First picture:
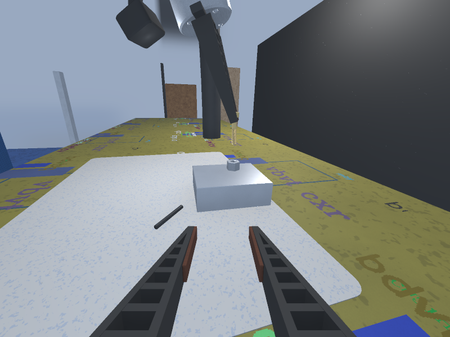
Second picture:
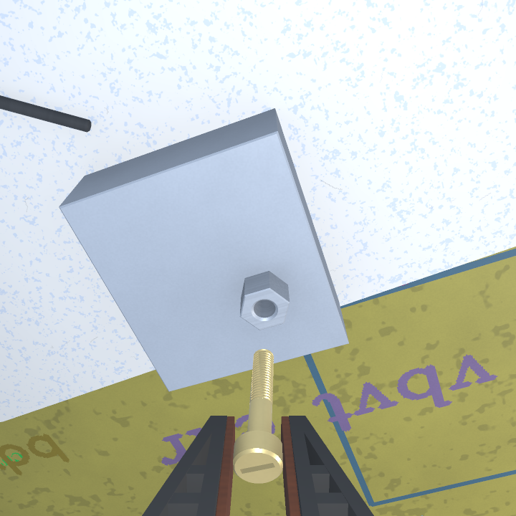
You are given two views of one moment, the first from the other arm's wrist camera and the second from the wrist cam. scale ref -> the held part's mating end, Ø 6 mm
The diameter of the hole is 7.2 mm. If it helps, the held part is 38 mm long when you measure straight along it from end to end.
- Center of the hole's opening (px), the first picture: (233,161)
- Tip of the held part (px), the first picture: (233,143)
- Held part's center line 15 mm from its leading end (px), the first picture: (234,131)
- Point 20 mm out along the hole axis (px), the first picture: (233,146)
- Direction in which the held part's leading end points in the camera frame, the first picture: [0.00, 0.93, 0.37]
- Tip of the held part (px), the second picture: (263,356)
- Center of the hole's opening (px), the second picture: (264,310)
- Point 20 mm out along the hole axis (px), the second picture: (265,350)
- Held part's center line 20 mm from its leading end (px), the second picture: (260,408)
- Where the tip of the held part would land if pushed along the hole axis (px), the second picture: (262,309)
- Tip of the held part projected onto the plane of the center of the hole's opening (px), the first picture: (233,161)
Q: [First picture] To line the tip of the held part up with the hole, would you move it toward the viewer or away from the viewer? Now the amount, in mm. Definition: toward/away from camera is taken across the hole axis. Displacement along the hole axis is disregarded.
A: 0.5 mm away
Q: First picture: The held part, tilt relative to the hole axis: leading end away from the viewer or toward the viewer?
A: Away
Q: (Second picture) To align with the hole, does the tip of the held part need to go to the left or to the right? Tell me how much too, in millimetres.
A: 0.5 mm right
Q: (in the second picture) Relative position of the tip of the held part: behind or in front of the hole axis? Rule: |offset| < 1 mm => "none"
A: none
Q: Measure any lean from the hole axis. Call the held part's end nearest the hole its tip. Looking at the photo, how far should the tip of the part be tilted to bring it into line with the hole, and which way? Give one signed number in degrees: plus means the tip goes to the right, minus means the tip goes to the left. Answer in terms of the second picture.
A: -2.6°
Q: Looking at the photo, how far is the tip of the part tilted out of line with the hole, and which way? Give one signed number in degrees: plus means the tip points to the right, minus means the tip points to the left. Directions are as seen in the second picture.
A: 2.6°
